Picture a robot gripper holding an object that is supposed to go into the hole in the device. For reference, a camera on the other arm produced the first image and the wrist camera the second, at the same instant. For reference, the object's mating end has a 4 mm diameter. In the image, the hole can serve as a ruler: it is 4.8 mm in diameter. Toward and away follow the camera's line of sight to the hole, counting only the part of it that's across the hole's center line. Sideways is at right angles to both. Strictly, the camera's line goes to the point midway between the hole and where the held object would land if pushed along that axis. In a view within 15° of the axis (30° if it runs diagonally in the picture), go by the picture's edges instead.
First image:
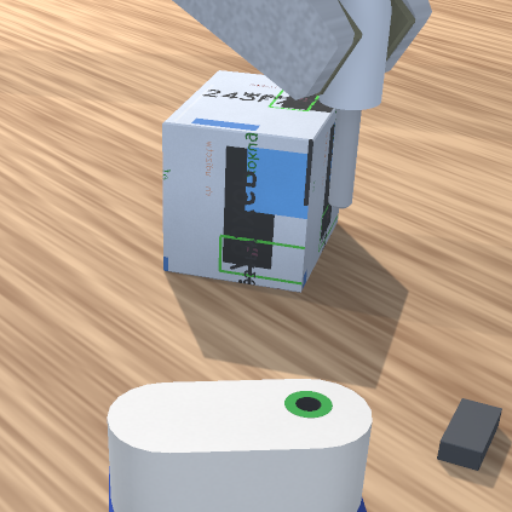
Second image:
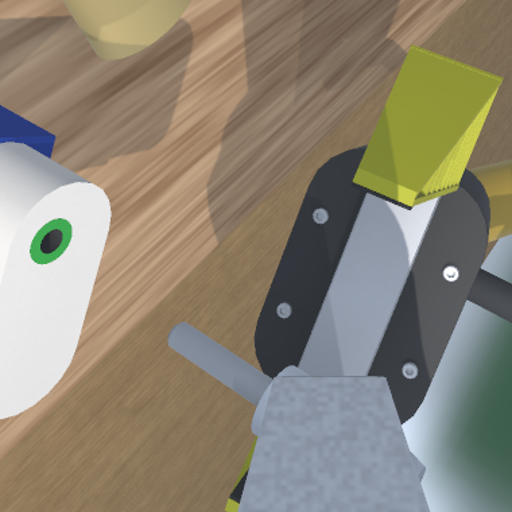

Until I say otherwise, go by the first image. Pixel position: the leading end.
x=339, y=205

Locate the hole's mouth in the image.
x=308, y=404

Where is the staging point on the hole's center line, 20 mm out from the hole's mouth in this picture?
x=317, y=308

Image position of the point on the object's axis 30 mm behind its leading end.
x=357, y=21

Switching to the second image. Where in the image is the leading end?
x=174, y=332

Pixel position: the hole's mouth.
x=51, y=241

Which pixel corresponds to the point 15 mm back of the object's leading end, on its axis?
x=257, y=387

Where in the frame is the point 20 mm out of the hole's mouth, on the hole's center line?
x=131, y=294

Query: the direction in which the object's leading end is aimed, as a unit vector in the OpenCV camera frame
[-0.82, -0.38, 0.43]

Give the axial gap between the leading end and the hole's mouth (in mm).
35.5 mm

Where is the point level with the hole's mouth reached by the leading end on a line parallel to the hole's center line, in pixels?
x=17, y=227

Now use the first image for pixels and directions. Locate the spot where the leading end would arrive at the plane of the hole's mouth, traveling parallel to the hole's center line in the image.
x=321, y=380

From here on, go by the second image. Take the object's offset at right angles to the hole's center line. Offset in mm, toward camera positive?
8.8 mm

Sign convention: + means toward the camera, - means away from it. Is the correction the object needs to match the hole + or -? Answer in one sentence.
The correction is -.

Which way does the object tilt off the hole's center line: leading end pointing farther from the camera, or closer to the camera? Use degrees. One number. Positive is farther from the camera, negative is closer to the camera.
-0.7
